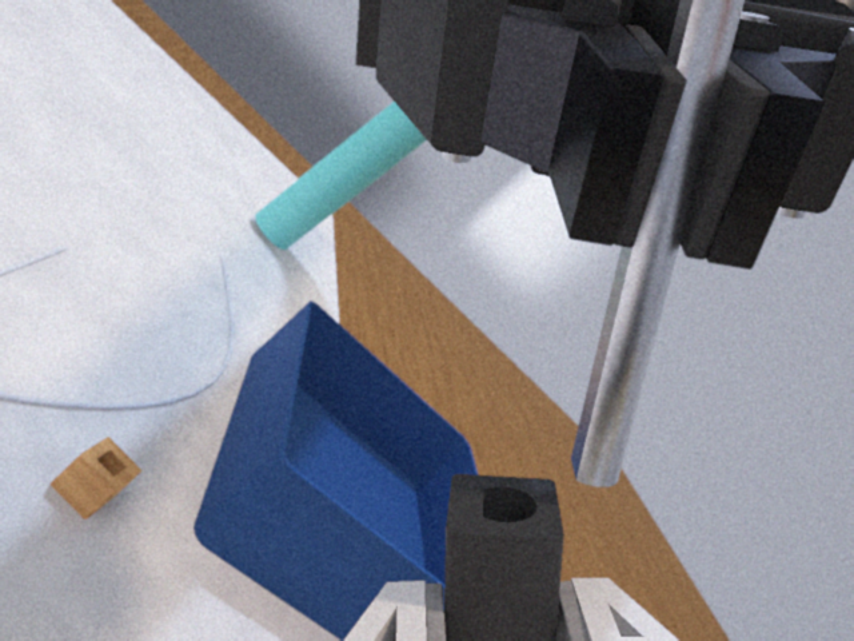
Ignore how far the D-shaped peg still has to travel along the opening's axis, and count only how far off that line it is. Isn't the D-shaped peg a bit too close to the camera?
No

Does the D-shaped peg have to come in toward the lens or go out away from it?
in

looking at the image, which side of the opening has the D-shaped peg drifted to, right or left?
right

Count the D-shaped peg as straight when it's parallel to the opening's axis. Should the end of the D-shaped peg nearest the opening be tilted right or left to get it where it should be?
right

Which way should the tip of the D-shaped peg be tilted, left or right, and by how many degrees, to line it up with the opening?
Right, 8.1 degrees

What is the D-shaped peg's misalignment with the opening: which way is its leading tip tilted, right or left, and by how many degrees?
Left, 8.1 degrees

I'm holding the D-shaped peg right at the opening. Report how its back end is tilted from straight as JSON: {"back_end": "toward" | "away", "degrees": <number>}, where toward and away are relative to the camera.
{"back_end": "away", "degrees": 1.7}
